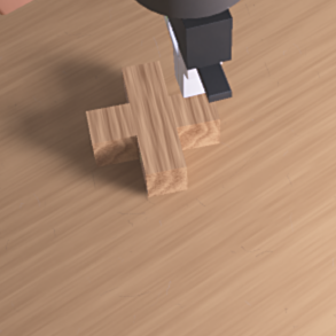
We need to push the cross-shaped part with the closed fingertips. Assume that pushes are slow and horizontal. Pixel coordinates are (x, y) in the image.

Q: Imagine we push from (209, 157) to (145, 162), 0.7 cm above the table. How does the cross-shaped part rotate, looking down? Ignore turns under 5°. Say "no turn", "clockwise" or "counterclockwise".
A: clockwise
